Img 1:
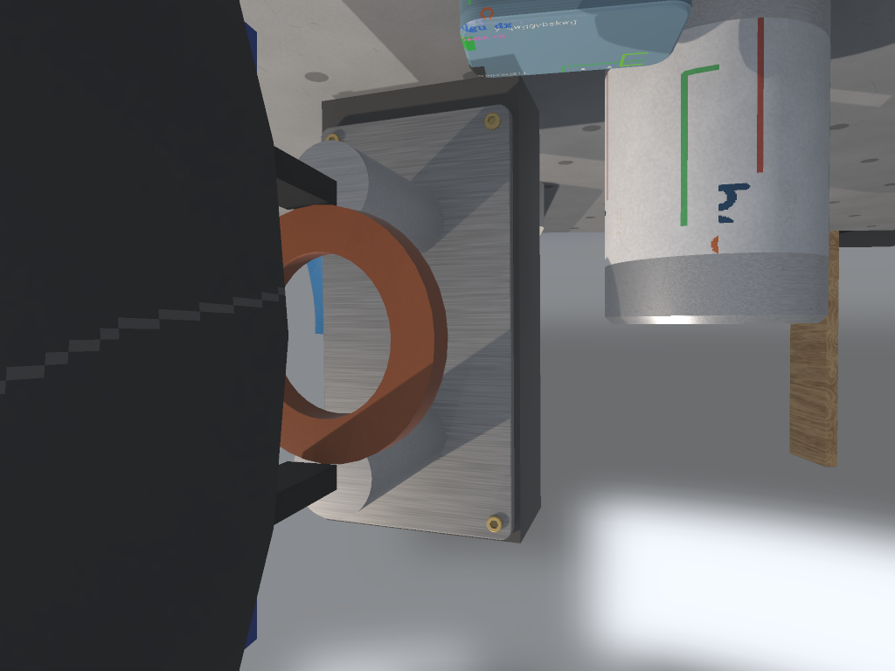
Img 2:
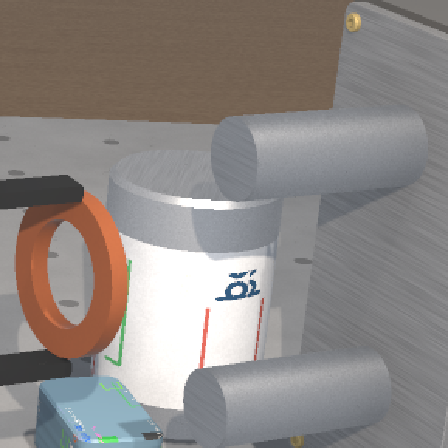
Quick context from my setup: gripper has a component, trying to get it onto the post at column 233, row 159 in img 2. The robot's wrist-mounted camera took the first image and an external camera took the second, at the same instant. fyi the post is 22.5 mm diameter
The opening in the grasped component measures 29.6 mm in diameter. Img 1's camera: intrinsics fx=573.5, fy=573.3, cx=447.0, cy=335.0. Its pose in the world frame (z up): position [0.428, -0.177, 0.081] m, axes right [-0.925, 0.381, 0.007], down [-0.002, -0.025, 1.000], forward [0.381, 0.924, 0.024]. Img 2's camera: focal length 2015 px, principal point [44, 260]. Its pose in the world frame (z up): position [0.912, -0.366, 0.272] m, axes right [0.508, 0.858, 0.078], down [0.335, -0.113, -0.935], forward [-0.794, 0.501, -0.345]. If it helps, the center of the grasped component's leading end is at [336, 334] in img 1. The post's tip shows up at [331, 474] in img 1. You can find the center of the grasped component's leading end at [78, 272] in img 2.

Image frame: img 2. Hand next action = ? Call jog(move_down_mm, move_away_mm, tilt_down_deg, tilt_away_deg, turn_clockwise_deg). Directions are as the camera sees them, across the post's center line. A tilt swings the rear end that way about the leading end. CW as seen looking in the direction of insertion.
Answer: jog(-25.9, -32.4, 0, 6, 0)
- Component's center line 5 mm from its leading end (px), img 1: [319, 336]
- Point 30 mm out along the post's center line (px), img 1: [253, 512]
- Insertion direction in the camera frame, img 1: [0.33, -0.02, 0.94]
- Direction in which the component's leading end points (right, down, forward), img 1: [0.42, -0.07, 0.90]
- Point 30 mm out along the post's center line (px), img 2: [134, 167]
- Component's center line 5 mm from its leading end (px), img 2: [62, 273]
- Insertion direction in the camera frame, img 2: [0.89, -0.09, 0.46]
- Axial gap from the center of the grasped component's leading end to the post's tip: 31.9 mm
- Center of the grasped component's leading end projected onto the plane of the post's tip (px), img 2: [179, 261]
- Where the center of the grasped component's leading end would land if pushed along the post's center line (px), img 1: [405, 331]
